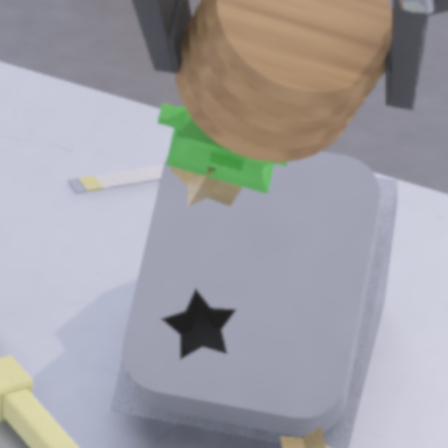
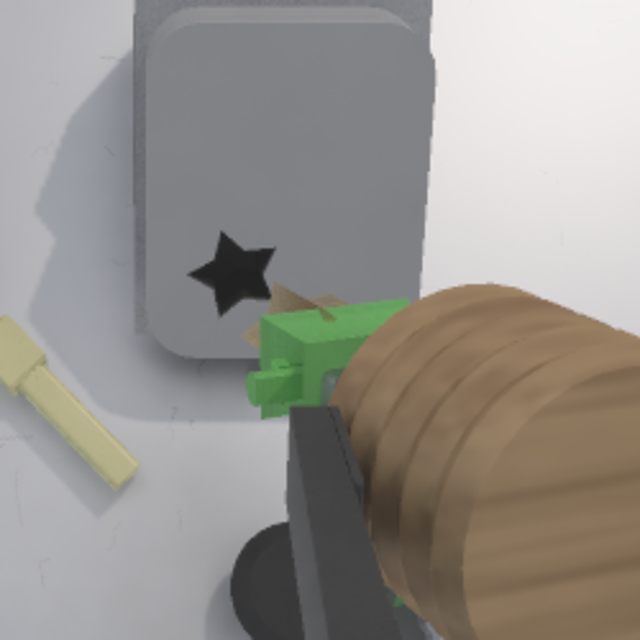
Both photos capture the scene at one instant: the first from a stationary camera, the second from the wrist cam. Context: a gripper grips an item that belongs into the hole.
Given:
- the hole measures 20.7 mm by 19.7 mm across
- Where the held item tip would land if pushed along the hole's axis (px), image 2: [252, 203]
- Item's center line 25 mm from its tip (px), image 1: [229, 138]
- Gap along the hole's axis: 71.9 mm
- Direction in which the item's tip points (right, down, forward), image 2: [-0.30, -0.17, 0.94]
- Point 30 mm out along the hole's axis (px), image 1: [191, 292]
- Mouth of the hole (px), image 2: [235, 274]
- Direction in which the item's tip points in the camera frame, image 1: [-0.19, 0.44, 0.88]
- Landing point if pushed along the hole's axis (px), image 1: [223, 270]
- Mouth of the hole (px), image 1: [200, 325]
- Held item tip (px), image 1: [204, 180]

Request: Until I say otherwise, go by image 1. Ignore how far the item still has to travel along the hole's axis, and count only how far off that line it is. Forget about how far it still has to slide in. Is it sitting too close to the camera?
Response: No

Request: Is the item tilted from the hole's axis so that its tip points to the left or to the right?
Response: Left

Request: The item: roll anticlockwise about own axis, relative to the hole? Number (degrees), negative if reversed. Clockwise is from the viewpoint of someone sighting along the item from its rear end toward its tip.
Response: 1
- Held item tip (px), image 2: [288, 328]

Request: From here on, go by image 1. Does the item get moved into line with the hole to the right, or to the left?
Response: left

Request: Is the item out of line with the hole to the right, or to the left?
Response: right

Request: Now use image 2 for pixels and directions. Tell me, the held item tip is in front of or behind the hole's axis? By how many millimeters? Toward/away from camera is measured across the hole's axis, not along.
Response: 16.3 mm in front

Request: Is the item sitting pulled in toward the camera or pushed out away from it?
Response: Pulled in toward the camera, 16.3 mm.
